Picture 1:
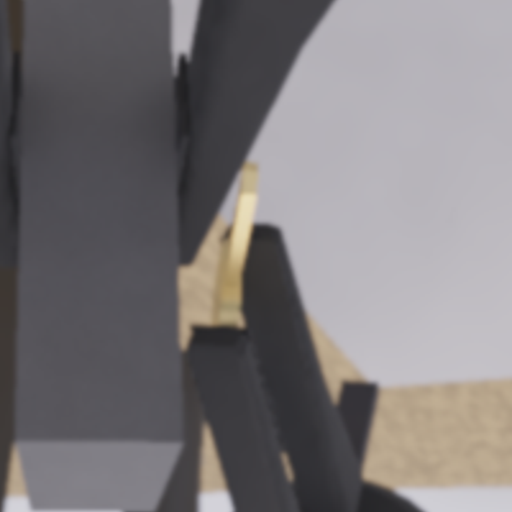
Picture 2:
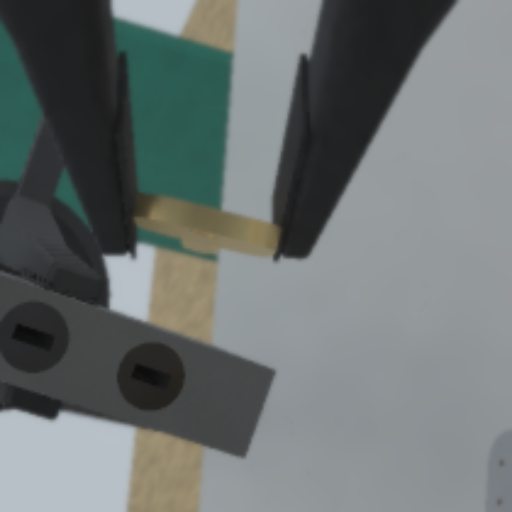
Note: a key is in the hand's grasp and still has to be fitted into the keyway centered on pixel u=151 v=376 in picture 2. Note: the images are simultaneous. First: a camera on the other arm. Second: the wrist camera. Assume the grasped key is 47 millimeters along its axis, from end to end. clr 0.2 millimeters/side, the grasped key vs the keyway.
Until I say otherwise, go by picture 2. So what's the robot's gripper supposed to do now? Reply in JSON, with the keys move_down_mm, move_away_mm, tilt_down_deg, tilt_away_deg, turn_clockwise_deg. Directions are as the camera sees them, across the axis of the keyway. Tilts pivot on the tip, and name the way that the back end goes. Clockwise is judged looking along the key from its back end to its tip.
{"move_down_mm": 25.2, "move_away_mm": -1.2, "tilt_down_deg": 1, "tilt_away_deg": 17, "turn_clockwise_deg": 6}

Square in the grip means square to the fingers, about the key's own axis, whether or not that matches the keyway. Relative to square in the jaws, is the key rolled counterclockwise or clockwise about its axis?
Clockwise
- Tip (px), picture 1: (251, 166)
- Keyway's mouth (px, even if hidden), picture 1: (94, 165)
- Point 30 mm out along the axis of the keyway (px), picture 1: (90, 242)
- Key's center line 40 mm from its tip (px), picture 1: (223, 315)
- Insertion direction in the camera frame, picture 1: [0.00, -0.30, -0.95]
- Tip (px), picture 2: (201, 246)
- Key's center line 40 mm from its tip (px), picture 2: (206, 224)
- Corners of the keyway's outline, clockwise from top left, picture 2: (135, 363), (171, 375), (166, 389), (130, 377)
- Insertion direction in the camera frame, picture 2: [-0.26, -0.11, 0.96]
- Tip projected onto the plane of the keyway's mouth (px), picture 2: (200, 246)
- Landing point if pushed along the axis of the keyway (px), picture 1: (252, 163)

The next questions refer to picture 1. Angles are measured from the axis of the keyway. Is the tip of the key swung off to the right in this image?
No.
